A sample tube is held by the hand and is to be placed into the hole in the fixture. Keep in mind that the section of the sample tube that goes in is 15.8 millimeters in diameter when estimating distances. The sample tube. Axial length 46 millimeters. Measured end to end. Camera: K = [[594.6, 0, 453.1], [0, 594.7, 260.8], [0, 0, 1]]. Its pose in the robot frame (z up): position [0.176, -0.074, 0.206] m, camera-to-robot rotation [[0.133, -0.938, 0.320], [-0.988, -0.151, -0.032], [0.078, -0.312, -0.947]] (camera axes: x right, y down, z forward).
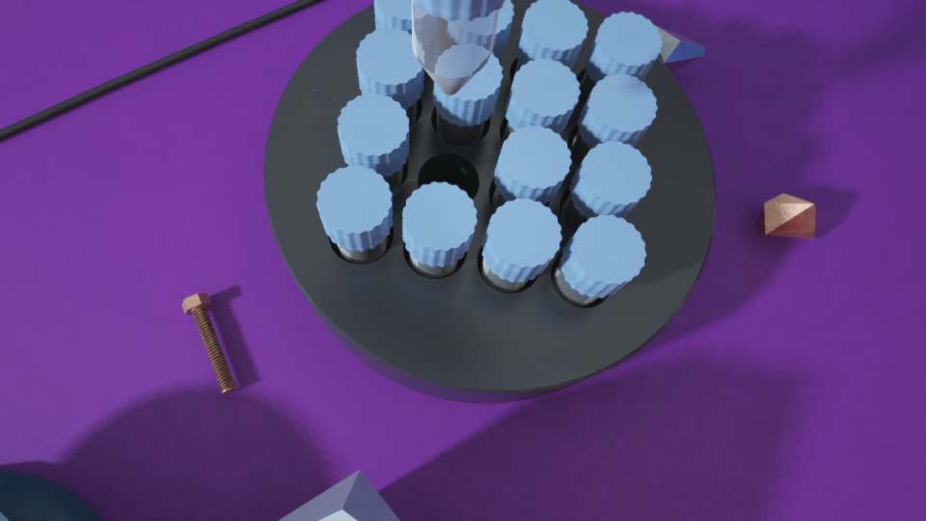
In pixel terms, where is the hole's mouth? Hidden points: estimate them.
[448, 181]
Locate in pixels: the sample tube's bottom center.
[449, 87]
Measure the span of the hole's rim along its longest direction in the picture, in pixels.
62
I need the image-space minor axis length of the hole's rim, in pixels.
56
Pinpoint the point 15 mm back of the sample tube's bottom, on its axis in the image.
[452, 41]
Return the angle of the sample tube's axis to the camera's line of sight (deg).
35.3
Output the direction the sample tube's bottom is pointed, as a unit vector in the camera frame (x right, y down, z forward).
[-0.05, 0.32, 0.94]
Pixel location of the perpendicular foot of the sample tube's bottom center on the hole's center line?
[467, 63]
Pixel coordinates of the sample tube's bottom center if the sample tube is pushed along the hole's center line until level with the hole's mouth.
[435, 199]
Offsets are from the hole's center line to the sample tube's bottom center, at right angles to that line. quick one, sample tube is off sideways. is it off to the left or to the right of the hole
to the left
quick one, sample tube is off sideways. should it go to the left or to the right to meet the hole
to the right
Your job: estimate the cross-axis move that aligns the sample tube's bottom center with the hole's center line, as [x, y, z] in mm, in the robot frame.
[6.9, -3.1, 0.0]
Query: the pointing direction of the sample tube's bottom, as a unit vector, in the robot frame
[-0.01, -0.03, -1.00]
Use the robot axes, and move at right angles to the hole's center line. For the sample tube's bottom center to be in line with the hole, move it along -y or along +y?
-y
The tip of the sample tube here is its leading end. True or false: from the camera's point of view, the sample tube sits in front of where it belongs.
True
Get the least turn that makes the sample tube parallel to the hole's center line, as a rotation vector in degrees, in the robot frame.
[2, 0, 0]
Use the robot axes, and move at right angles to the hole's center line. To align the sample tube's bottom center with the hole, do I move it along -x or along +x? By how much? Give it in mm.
7 mm +x
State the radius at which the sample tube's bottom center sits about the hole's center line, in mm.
8
